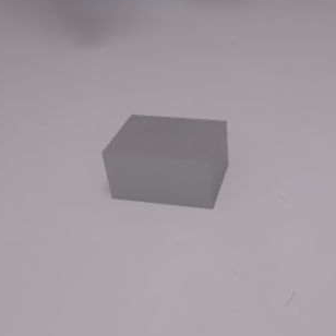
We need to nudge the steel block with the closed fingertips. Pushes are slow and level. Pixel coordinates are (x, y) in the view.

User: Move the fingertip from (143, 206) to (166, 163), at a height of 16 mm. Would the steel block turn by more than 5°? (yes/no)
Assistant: no
